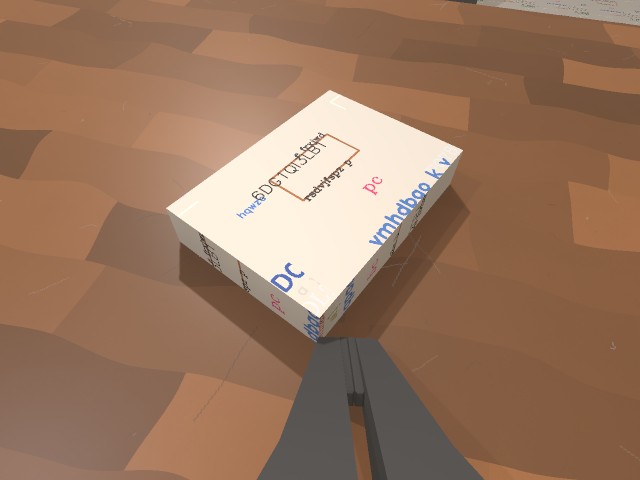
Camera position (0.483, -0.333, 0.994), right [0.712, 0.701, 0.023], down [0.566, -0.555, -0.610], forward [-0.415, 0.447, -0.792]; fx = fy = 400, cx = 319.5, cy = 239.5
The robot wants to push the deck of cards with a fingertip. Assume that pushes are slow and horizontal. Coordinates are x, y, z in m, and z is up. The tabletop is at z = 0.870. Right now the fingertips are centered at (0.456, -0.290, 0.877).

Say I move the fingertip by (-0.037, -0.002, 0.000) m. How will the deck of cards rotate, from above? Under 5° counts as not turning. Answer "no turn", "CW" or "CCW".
CW
